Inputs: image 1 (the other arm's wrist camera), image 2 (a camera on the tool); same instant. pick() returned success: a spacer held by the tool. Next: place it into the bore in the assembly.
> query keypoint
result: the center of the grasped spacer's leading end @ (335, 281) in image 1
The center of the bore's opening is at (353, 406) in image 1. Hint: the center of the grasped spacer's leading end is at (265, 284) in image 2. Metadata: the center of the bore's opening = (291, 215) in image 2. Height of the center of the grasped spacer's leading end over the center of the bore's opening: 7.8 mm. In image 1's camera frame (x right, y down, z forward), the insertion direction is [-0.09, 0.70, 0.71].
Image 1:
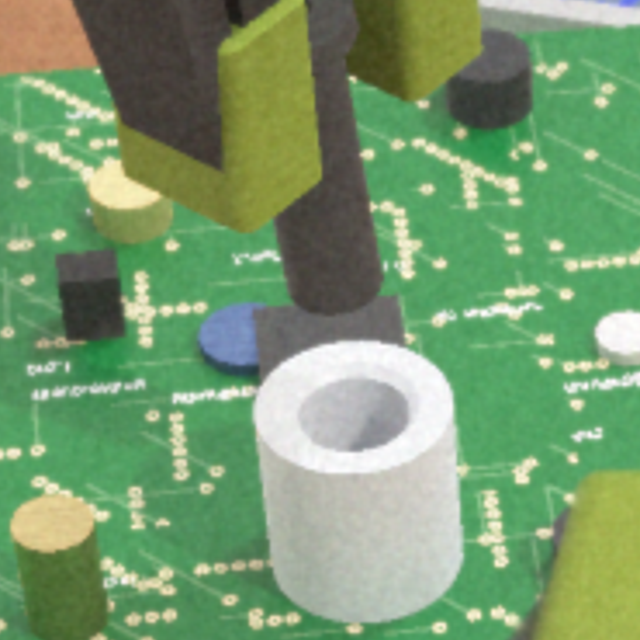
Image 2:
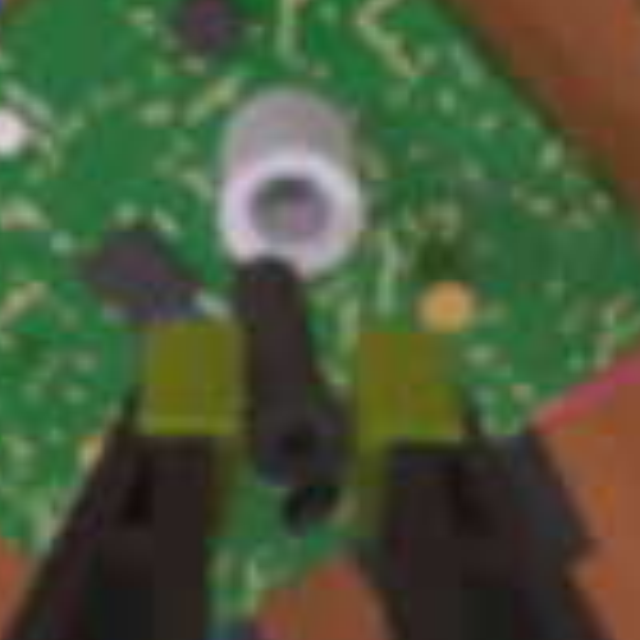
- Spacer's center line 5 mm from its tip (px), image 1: (324, 226)
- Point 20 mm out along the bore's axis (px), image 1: (330, 167)
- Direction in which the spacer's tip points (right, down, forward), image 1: [-0.04, 0.64, 0.77]
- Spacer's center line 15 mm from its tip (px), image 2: (285, 382)
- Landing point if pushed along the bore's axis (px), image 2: (264, 240)
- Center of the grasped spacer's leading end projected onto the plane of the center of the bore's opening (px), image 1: (343, 371)
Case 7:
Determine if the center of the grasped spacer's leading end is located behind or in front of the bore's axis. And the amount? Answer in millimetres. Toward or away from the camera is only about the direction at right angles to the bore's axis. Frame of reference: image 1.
3.5 mm behind
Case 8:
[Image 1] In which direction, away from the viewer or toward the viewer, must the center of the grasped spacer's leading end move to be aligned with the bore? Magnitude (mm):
3.5 mm toward
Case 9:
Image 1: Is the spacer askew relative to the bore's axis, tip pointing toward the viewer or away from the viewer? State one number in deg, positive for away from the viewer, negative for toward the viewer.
4
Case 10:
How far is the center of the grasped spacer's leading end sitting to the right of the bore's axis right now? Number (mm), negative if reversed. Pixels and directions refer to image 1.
-0.4
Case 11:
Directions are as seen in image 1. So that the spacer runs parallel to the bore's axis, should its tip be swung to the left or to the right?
Left
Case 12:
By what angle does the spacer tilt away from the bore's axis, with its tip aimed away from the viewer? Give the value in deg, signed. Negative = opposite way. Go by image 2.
0
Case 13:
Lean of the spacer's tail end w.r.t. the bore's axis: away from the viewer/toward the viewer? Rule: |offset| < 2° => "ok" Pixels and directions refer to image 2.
ok
